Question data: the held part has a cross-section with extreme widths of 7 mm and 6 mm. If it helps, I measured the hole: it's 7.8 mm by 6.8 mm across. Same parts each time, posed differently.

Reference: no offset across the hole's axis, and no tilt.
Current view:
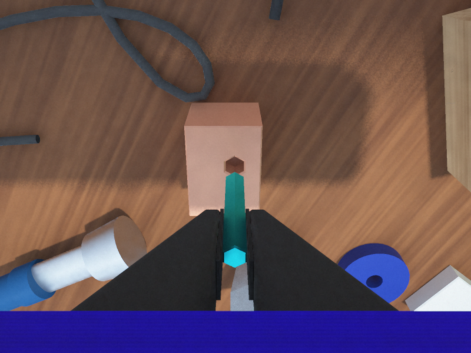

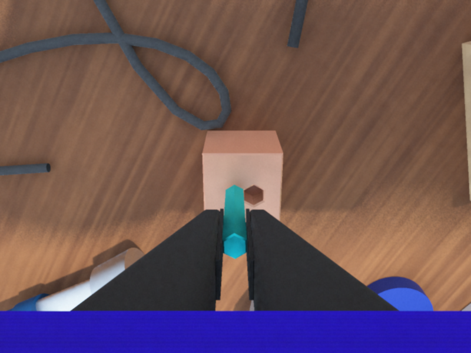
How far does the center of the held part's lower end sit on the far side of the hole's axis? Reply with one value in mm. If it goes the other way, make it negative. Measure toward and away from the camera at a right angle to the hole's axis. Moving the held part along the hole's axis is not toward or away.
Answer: -2.0
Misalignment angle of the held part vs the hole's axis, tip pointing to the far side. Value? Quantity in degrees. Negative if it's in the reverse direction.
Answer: 6
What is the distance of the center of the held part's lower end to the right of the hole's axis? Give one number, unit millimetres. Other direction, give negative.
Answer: -6.6
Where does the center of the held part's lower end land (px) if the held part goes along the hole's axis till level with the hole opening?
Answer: (234, 191)

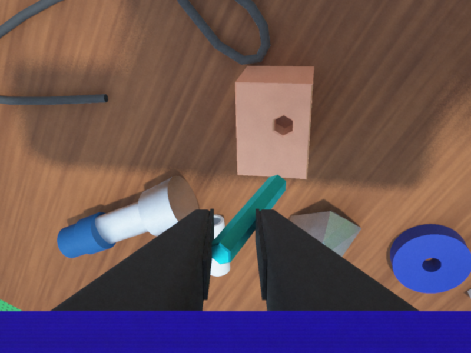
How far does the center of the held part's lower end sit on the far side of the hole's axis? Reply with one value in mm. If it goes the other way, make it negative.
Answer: 12.3
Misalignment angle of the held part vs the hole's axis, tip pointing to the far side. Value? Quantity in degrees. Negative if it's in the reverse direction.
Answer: -3
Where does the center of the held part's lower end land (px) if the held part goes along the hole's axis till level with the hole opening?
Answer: (282, 157)

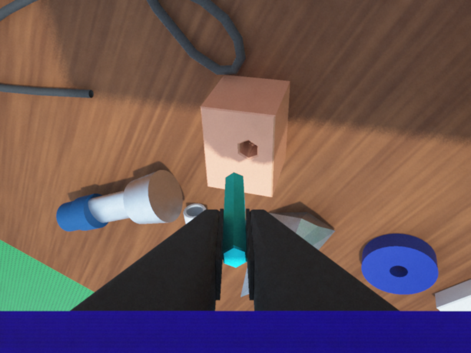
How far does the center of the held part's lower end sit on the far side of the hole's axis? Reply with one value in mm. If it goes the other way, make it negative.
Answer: 1.2
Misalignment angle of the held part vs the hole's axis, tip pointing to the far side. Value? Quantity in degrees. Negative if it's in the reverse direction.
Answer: 17
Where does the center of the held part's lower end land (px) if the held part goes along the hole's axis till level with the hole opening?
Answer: (247, 152)

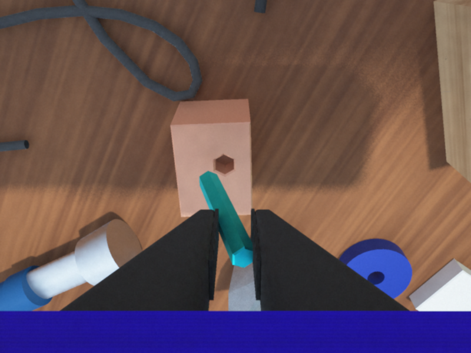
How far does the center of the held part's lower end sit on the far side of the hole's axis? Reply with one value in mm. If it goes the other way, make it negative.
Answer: 1.5
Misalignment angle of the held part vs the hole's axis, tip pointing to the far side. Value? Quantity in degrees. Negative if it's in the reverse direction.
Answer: -1
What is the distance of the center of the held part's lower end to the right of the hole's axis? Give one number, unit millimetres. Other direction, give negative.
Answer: -5.2
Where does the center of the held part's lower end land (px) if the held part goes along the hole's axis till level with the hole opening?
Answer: (209, 167)

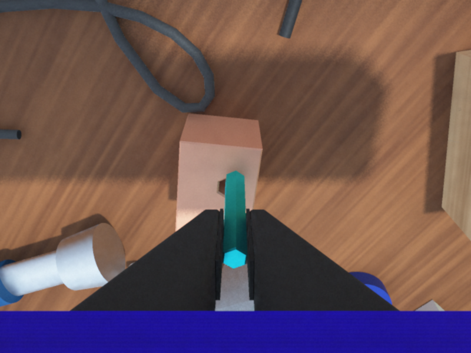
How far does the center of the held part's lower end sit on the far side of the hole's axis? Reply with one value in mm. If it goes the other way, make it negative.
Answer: -3.9
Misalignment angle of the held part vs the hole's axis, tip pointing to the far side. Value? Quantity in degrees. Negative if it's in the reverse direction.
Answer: -1
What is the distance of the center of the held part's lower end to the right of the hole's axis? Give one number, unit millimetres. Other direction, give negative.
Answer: 2.1
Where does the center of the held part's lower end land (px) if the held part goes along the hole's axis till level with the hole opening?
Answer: (234, 178)

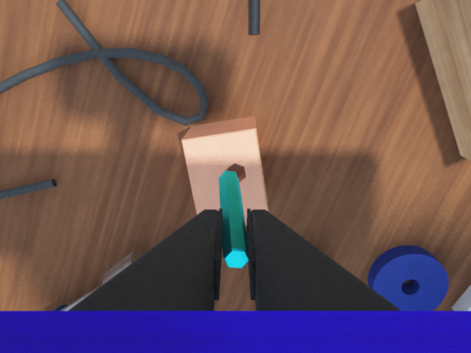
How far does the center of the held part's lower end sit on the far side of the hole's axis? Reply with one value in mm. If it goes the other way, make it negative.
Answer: -1.9
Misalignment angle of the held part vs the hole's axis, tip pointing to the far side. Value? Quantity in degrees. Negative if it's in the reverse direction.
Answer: -11
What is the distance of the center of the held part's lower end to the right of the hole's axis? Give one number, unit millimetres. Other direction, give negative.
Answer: -2.4
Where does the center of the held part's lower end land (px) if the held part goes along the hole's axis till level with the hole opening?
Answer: (230, 168)

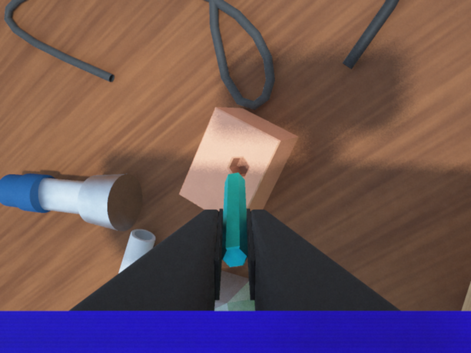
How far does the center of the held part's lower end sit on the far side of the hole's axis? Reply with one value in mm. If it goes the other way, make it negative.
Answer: -0.7
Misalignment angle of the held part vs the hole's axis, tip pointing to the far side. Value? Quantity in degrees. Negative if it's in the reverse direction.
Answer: 13
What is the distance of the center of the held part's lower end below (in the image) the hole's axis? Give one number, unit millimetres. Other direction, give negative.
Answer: 3.9
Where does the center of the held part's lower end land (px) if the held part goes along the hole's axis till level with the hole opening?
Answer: (244, 176)
